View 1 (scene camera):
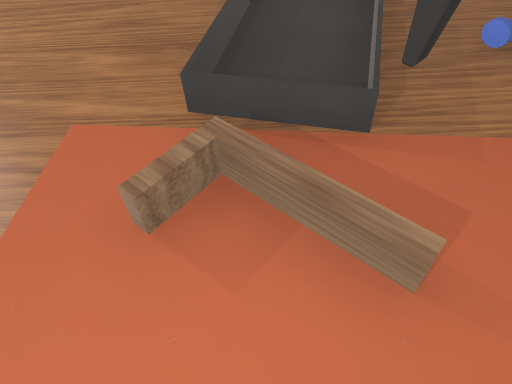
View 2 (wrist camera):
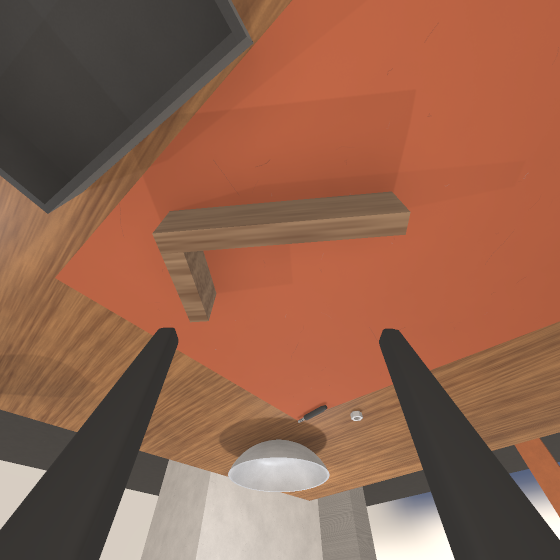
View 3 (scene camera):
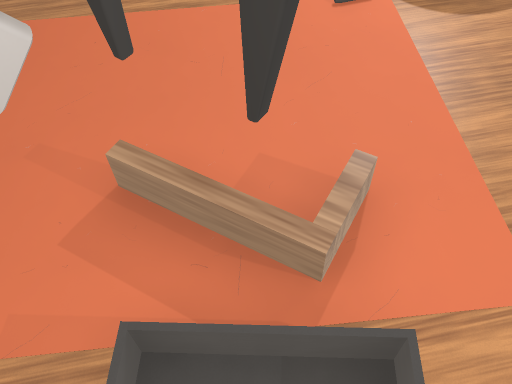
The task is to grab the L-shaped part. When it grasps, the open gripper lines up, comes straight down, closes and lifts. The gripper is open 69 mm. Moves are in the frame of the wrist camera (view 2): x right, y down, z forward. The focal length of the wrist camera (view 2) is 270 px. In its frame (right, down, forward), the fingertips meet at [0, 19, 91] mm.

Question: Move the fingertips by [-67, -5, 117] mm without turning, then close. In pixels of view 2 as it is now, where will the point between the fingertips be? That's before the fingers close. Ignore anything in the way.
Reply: [192, 298]

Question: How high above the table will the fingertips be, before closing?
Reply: 16 mm

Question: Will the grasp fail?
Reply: No

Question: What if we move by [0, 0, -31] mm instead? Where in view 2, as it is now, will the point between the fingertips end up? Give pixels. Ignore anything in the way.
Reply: [278, 363]

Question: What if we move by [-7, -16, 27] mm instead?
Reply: [264, 285]

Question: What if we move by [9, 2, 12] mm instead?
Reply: [302, 333]
